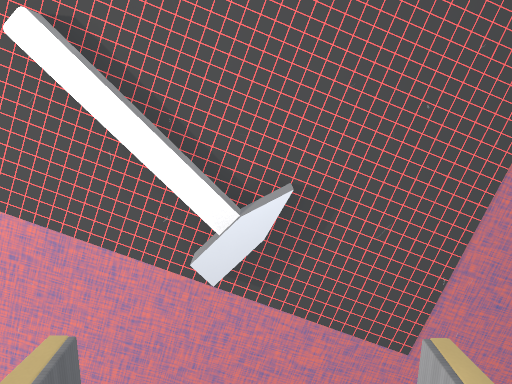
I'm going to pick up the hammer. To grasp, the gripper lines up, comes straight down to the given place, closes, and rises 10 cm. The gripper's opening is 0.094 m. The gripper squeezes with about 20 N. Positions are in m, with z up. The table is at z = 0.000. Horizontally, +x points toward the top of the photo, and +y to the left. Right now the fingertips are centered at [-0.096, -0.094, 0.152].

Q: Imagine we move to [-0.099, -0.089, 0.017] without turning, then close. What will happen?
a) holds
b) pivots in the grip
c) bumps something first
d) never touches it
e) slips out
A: a
